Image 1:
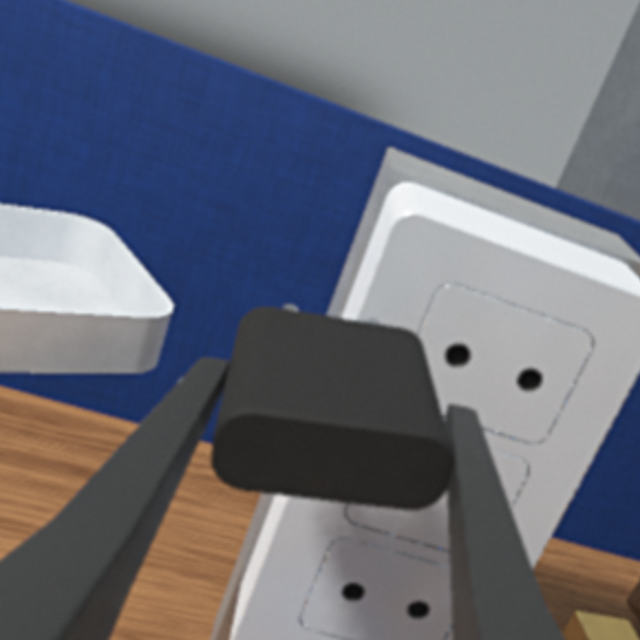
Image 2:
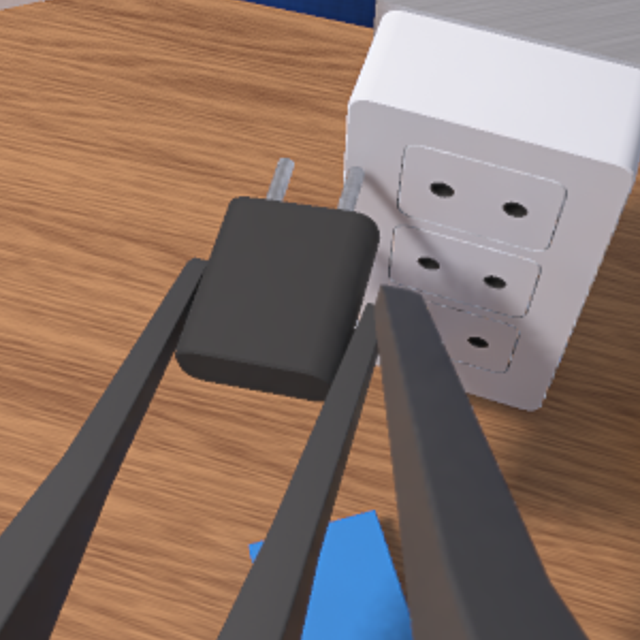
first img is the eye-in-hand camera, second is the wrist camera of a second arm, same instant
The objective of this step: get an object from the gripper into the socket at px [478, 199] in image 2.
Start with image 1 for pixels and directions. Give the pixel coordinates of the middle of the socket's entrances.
[494, 367]
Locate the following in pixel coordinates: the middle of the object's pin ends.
[330, 319]
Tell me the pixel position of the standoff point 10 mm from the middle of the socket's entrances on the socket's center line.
[500, 385]
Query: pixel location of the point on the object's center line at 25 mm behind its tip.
[331, 365]
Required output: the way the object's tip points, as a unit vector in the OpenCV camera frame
[-0.10, -0.43, 0.90]
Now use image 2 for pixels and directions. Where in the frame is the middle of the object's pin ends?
[321, 165]
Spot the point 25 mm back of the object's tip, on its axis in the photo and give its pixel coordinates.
[296, 245]
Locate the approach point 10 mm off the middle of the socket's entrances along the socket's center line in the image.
[468, 231]
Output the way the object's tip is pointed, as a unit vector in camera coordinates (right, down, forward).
[0.27, -0.81, 0.51]
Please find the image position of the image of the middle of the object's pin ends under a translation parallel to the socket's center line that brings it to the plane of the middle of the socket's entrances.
[324, 160]
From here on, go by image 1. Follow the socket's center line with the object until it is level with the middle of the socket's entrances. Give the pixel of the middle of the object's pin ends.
[330, 316]
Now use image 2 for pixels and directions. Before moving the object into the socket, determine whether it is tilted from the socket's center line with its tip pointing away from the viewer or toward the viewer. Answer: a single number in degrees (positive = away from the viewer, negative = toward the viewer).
1
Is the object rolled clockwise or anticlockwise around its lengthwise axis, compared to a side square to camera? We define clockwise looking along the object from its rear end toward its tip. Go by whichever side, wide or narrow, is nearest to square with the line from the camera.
Anticlockwise
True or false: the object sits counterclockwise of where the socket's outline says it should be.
True.
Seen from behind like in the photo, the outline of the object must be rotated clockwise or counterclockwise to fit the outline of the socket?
clockwise
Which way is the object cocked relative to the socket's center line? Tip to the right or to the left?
Left
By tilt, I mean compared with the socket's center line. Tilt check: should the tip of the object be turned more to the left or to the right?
right
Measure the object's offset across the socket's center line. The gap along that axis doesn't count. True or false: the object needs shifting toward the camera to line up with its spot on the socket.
True
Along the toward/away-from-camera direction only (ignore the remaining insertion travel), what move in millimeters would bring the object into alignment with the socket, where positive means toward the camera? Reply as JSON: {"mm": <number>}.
{"mm": 5.7}
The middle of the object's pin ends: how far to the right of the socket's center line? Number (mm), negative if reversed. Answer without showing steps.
-40.6
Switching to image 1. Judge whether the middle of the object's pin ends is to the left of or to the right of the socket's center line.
Left
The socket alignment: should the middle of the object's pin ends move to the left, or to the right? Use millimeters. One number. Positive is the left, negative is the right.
-36.7
